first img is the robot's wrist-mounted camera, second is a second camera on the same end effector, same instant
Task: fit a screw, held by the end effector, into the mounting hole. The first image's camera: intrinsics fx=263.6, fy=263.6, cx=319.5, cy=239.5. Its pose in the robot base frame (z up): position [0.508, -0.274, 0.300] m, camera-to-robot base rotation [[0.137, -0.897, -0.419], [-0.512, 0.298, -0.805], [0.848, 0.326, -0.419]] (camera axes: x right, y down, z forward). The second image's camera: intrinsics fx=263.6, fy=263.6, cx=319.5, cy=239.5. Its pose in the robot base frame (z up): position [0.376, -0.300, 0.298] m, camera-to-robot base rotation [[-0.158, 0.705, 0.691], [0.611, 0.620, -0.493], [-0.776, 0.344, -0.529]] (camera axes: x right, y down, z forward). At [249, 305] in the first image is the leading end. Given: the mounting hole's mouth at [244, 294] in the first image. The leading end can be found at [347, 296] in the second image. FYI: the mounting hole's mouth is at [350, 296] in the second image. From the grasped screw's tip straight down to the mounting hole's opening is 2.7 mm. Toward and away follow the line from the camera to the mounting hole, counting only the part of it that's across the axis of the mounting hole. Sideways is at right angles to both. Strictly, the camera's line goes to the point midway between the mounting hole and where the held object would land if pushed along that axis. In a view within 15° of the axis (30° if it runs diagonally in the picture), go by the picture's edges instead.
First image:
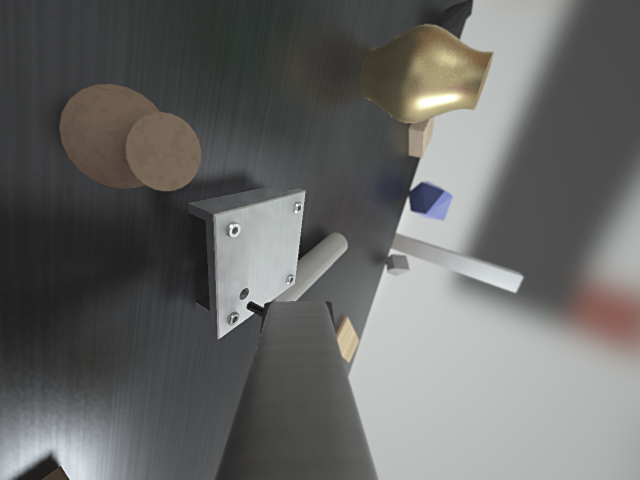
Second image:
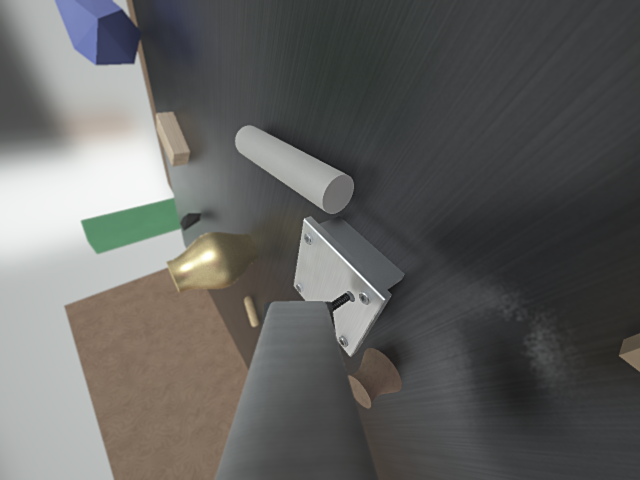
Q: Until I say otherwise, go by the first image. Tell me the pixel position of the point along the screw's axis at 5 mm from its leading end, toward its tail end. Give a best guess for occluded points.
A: [260, 311]
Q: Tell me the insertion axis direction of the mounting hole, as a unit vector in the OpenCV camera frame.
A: [-0.85, -0.33, 0.42]
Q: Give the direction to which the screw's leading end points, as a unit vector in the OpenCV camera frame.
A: [-0.85, -0.28, 0.45]
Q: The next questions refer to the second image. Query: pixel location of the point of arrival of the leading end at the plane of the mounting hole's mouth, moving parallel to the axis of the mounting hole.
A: [353, 292]
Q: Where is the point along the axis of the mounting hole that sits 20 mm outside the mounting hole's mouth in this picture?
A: [304, 326]
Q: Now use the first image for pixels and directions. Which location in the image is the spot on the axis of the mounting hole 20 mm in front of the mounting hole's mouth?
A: [292, 321]
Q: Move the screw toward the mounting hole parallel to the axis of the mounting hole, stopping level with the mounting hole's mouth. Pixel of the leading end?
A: [243, 301]
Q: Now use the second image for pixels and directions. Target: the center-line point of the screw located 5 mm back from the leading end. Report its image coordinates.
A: [336, 303]
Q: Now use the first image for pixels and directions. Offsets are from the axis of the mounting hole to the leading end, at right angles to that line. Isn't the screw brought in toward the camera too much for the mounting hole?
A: No
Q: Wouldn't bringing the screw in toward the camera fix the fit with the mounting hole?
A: Yes
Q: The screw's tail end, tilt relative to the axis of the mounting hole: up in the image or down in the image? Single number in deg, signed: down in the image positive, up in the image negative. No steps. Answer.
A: -2
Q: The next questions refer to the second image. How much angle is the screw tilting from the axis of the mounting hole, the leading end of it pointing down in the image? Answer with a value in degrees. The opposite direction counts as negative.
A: -2
